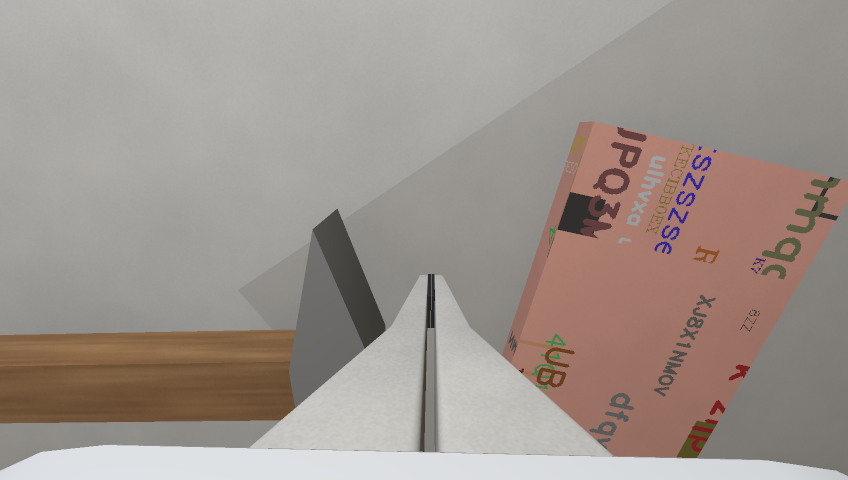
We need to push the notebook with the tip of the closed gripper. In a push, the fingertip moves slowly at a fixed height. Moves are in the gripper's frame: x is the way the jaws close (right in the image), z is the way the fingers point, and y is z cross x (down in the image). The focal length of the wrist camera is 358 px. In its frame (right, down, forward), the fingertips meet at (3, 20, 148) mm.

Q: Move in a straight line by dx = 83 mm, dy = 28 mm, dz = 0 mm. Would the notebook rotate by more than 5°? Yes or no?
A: Yes
